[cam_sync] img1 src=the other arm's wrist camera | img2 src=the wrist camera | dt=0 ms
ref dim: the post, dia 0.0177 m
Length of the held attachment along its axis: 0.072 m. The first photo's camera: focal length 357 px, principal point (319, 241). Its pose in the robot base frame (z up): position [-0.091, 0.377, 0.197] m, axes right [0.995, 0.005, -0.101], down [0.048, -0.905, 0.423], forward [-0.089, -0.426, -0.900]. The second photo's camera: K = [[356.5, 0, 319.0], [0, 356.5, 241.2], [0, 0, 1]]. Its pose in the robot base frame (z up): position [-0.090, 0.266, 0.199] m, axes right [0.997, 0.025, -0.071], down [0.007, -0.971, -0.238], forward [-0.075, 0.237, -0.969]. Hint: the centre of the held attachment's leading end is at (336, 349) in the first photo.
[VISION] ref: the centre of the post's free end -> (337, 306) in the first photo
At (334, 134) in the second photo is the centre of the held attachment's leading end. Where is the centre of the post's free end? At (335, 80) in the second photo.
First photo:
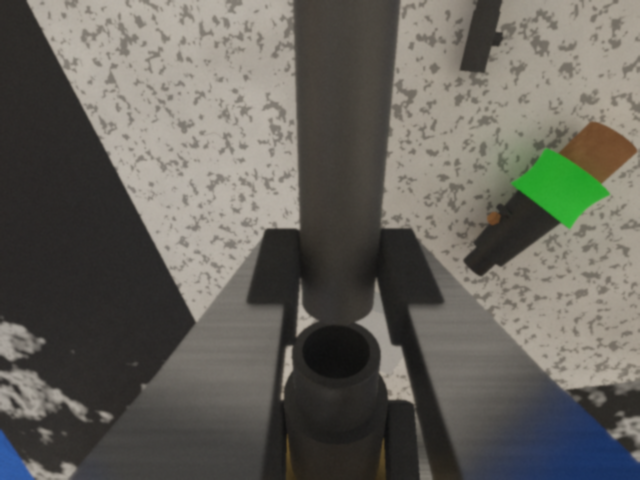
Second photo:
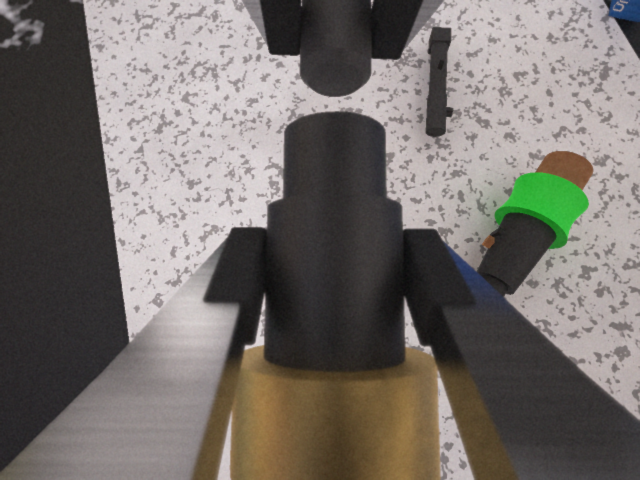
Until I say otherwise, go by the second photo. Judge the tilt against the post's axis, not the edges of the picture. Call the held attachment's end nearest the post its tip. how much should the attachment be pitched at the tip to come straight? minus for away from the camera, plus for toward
-4°
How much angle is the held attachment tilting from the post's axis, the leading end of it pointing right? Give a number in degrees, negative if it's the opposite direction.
-1
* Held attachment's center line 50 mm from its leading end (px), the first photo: (334, 450)
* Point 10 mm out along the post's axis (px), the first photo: (336, 337)
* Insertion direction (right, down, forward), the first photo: [0.00, -0.88, -0.47]
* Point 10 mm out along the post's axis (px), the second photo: (334, 118)
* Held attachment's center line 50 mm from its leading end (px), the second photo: (334, 352)
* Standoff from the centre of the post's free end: 14.3 mm
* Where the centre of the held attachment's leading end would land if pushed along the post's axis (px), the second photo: (335, 80)
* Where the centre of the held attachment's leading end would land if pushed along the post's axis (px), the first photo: (337, 307)
